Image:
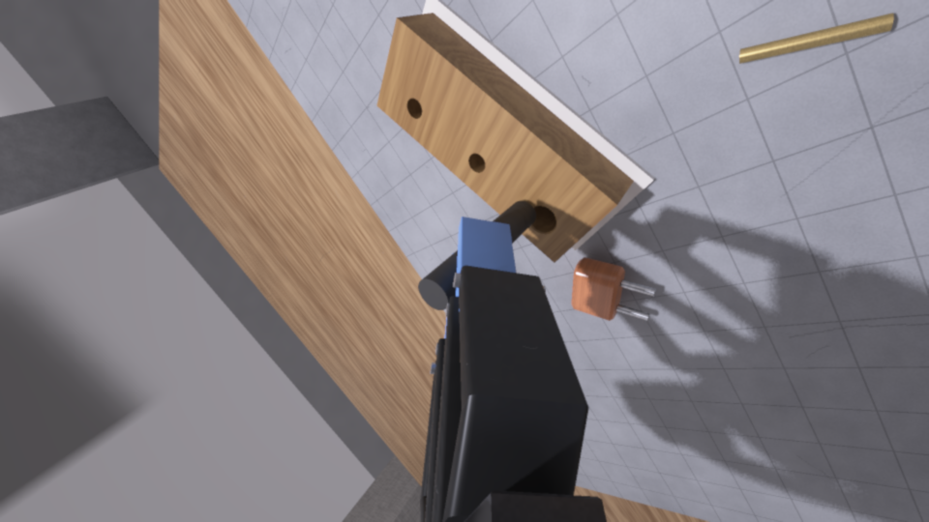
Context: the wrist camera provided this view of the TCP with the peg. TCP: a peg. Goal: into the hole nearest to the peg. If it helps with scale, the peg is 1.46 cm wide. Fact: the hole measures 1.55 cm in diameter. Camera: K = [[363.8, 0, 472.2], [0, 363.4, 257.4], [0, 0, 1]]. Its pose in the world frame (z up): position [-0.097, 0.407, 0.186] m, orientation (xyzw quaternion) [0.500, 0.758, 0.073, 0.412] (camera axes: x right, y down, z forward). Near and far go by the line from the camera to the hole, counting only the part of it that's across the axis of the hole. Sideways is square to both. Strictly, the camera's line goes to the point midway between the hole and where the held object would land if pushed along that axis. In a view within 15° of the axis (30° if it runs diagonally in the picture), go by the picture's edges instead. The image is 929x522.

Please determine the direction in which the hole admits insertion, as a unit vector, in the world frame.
[0.00, 0.00, -1.00]

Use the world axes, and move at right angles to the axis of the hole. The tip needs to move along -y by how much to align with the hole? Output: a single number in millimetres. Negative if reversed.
-10

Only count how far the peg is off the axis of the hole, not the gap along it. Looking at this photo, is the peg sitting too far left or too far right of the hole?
It's sitting too far left.

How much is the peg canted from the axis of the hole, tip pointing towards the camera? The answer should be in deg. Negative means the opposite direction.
-2.0

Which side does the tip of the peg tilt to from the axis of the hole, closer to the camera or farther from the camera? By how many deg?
farther, 2.0°

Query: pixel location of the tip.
x=523, y=213

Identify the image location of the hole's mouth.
x=541, y=220

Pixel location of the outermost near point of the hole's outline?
x=550, y=211

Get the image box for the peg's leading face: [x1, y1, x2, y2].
[511, 200, 536, 226]

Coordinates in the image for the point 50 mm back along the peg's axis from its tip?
x=470, y=260

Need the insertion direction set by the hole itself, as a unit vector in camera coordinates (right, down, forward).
[0.55, -0.52, 0.65]

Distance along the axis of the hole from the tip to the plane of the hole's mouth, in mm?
3 mm

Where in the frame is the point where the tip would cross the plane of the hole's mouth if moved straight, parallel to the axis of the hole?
x=526, y=210
